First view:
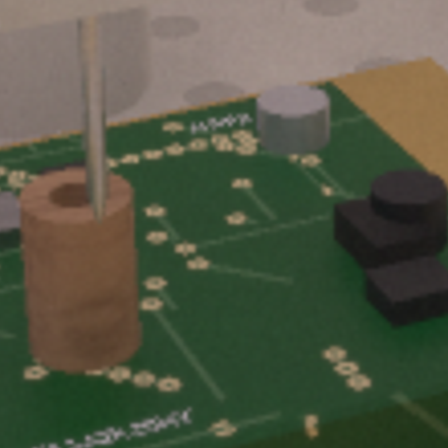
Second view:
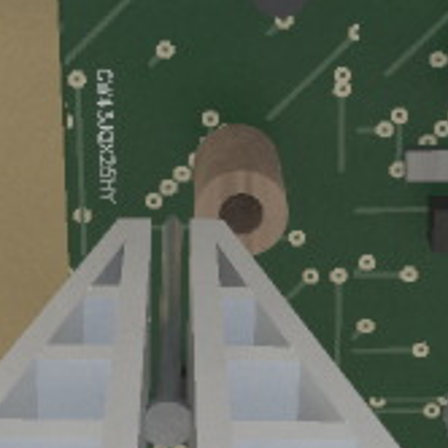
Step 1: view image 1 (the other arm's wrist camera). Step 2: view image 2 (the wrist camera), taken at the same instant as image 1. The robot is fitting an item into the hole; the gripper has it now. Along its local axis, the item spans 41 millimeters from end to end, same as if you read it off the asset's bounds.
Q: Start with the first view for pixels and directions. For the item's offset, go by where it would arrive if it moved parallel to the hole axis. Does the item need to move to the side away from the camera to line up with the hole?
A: Yes

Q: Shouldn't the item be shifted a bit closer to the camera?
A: No
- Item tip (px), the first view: [99, 222]
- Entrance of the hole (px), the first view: [75, 194]
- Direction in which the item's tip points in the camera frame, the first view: [0.03, 0.93, 0.37]
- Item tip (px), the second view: [172, 216]
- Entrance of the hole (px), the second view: [241, 214]
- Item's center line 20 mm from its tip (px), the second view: [170, 301]
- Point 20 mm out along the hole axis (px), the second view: [250, 296]
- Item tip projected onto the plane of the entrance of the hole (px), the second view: [173, 212]
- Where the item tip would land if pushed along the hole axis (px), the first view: [99, 231]

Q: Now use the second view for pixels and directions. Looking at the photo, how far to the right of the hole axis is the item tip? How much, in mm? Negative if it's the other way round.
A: -7.3

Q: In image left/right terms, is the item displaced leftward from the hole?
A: Yes
